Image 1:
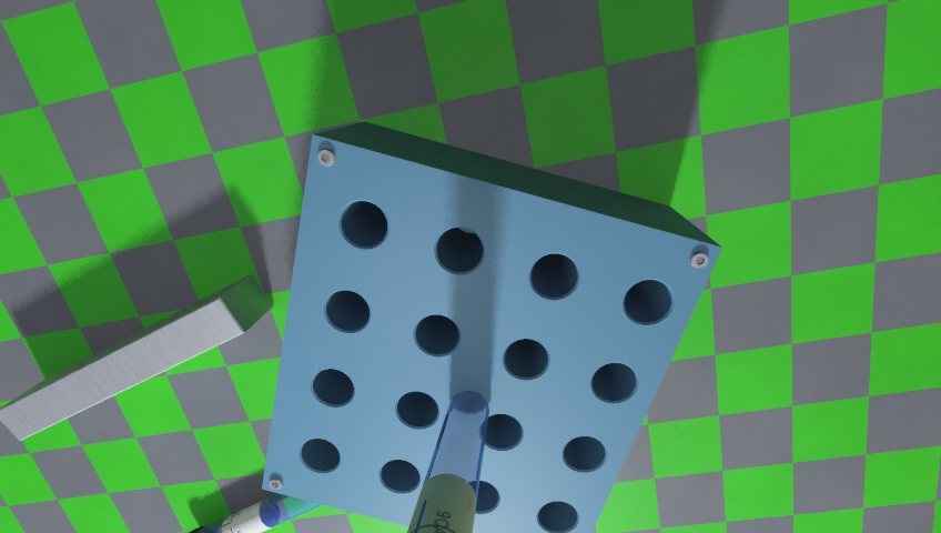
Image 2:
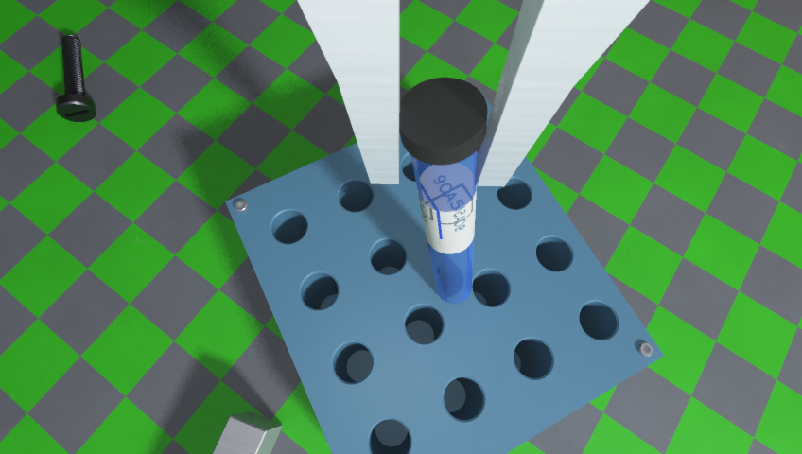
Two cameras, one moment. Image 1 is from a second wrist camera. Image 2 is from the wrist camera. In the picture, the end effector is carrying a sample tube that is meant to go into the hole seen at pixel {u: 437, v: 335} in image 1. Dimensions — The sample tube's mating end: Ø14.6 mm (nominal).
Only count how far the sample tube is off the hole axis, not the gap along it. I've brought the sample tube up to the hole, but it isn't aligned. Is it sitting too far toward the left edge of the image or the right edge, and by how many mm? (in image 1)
The right edge, 16.2 mm
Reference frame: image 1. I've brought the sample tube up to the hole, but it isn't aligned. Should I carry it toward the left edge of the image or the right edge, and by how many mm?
The left edge, 16.2 mm
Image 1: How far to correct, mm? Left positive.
16.2 mm
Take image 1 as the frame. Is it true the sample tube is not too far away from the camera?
No
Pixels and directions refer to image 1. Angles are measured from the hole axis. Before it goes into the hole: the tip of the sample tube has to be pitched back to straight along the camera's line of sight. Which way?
Toward the lens
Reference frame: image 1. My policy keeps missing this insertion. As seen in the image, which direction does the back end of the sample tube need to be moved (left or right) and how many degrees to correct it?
Right, 3 degrees
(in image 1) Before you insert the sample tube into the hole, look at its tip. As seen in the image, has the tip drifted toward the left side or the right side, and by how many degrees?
The right side, 3 degrees
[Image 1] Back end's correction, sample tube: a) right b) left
a
